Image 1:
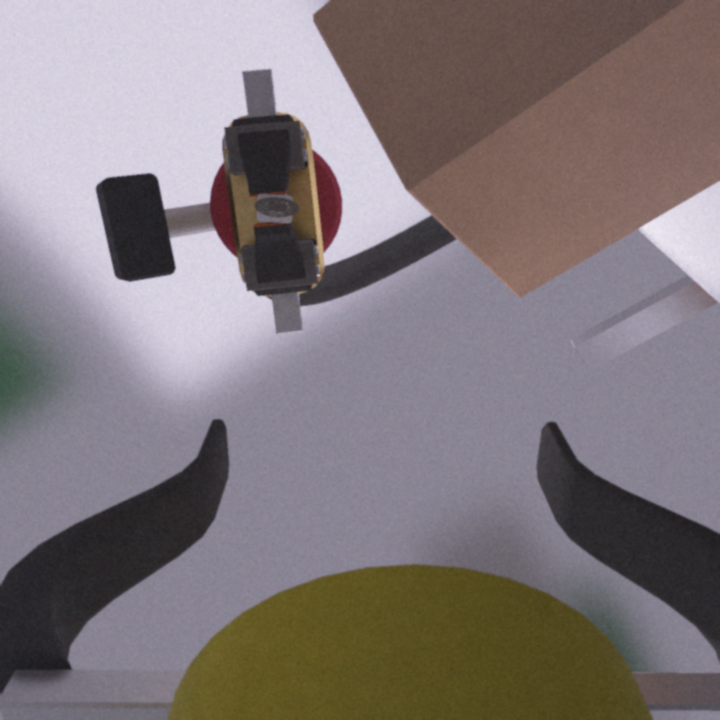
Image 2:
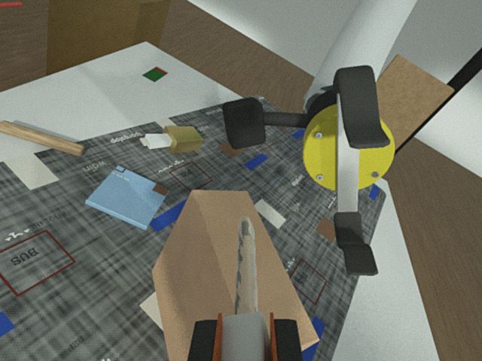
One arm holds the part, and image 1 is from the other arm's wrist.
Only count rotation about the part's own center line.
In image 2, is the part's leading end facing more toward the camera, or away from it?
away
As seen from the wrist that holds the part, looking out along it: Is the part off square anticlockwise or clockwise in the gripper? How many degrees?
anticlockwise, 9°
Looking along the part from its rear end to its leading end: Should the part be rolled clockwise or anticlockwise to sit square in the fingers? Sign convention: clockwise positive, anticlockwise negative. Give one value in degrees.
9
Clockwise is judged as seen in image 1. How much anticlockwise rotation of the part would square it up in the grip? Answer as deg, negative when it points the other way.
9
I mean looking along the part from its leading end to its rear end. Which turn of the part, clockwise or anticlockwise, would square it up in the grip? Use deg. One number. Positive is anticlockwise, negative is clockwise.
9
